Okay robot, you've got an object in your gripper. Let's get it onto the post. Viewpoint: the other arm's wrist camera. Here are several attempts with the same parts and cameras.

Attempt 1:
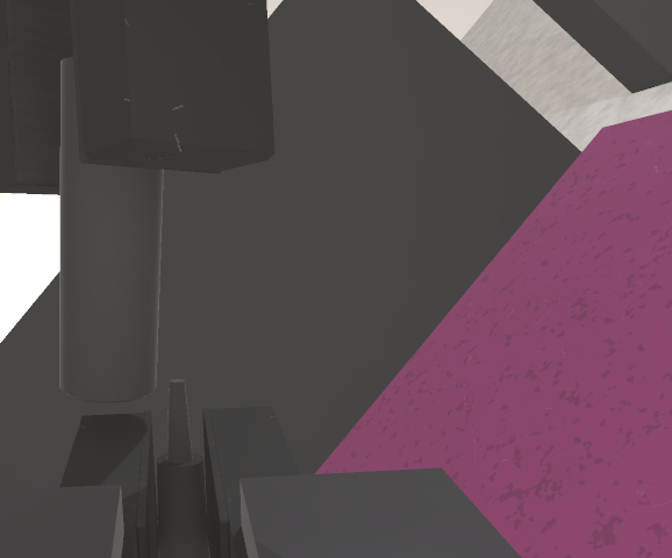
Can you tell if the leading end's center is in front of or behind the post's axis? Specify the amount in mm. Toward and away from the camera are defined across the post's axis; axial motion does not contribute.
In front, 7 mm
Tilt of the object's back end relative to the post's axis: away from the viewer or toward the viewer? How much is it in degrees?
Toward, 8°
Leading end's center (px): (108, 386)

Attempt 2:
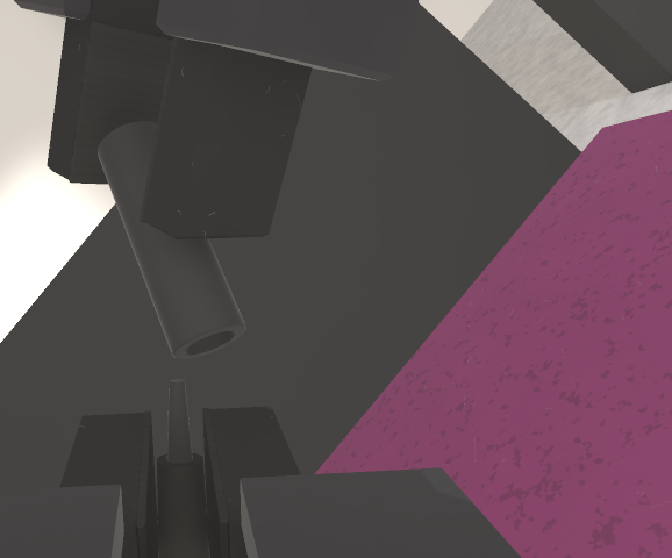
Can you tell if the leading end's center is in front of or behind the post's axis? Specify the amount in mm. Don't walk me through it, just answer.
Behind, 10 mm
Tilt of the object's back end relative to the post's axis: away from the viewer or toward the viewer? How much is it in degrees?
Away, 24°
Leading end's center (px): (210, 343)

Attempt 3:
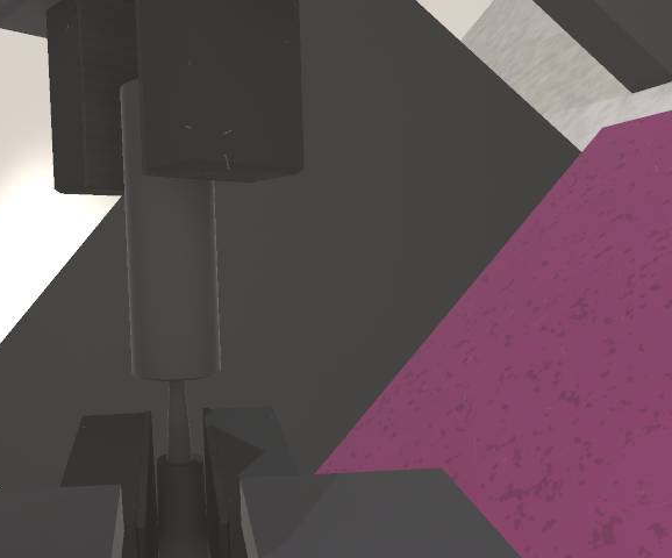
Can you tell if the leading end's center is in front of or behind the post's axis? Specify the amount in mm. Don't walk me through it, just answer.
0 mm
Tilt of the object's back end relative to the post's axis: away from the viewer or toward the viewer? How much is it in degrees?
0°
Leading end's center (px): (176, 372)

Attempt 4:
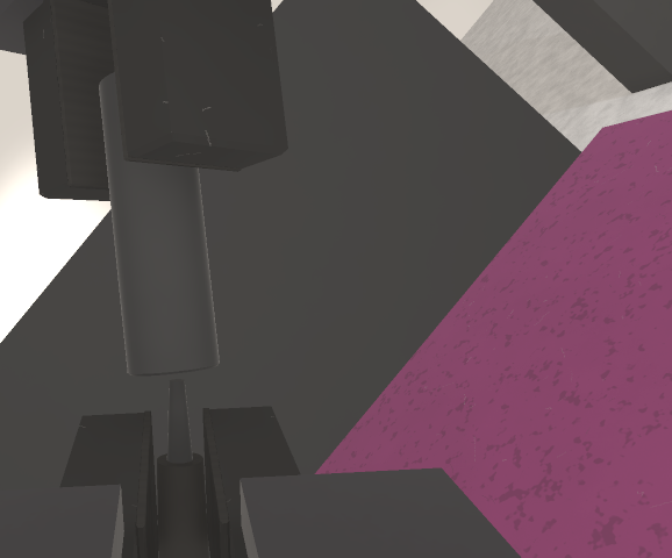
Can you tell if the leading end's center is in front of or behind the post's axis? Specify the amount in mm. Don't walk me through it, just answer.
In front, 4 mm
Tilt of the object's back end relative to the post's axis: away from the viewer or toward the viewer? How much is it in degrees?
Away, 5°
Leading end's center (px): (173, 369)

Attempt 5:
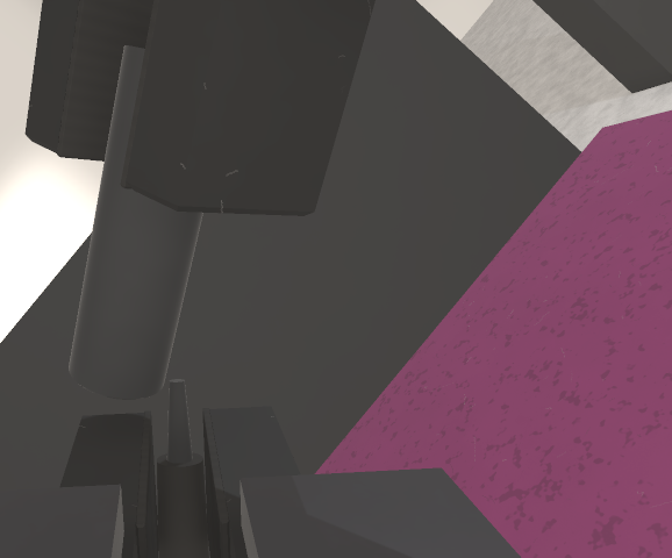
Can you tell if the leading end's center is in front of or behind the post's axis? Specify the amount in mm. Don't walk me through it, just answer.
In front, 7 mm
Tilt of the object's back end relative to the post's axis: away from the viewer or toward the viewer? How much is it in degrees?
Toward, 17°
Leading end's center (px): (116, 375)

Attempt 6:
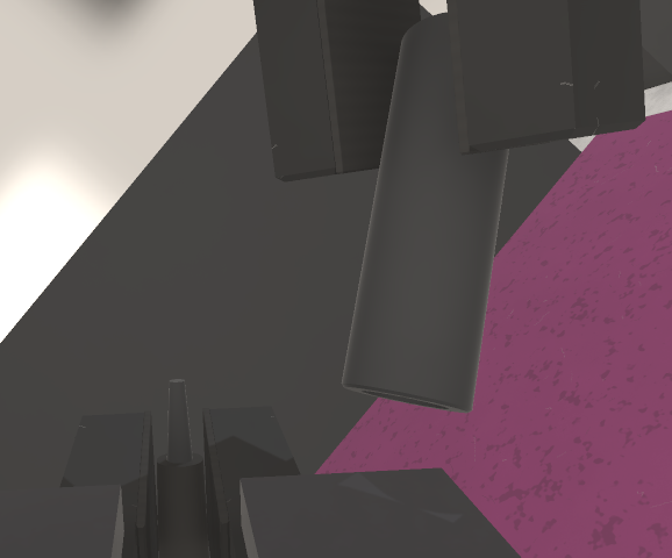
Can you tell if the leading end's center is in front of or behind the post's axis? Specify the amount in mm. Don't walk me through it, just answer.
In front, 21 mm
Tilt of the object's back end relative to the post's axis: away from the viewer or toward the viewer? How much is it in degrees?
Away, 14°
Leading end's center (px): (403, 399)

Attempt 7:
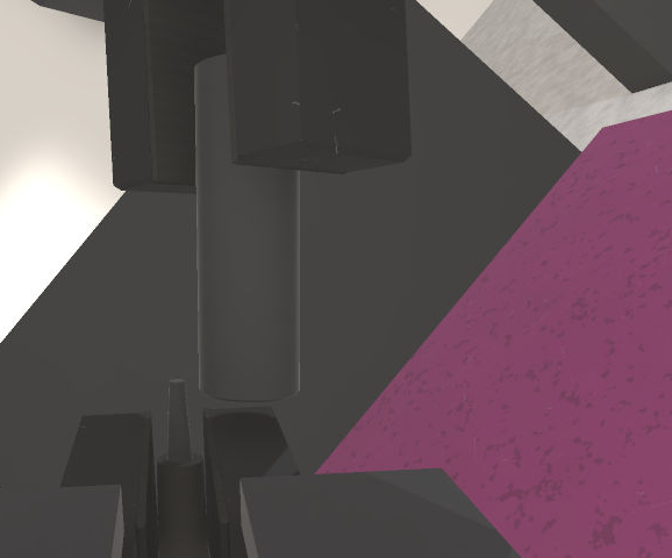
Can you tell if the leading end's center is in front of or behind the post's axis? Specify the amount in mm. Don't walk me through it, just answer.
In front, 9 mm
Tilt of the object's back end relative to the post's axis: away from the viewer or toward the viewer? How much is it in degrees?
Toward, 2°
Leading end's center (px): (248, 390)

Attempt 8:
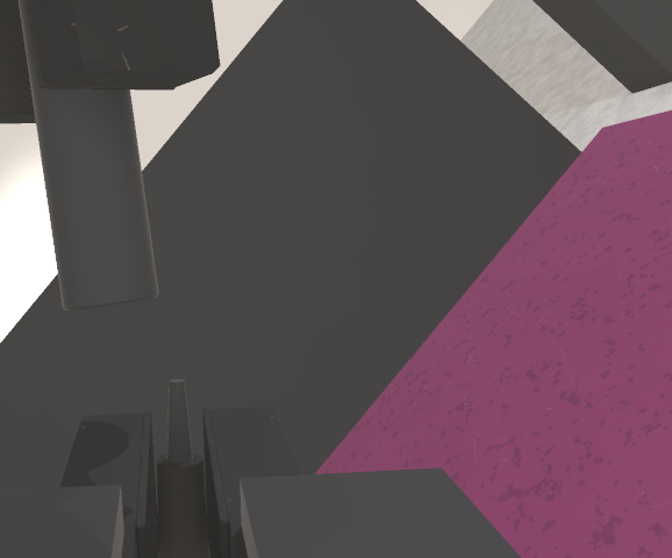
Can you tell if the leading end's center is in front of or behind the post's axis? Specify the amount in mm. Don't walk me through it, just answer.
In front, 6 mm
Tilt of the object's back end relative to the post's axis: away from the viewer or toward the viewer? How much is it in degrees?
Away, 1°
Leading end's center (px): (111, 303)
